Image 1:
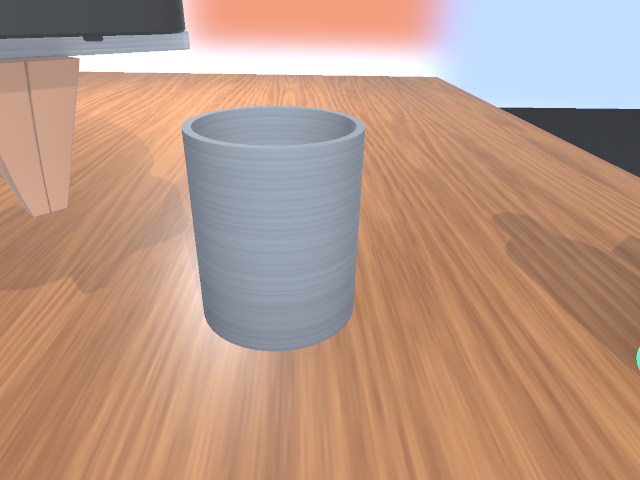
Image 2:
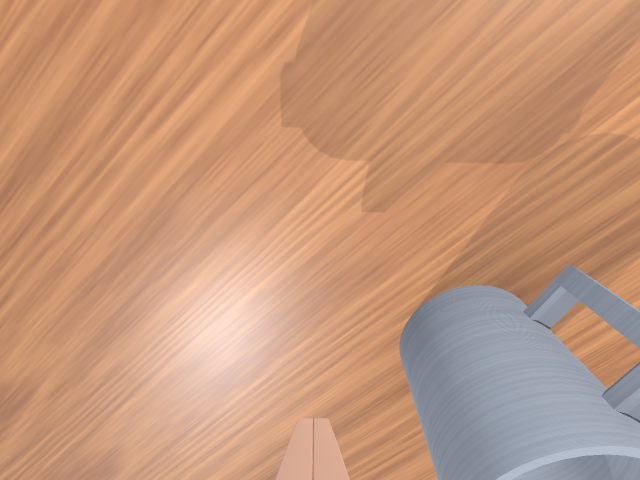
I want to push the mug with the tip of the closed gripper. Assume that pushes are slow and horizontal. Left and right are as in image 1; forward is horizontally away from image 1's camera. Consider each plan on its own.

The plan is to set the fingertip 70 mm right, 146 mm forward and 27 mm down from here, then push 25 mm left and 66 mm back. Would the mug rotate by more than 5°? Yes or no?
Yes

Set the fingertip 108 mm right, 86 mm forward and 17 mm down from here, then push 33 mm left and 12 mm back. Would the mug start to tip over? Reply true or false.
false
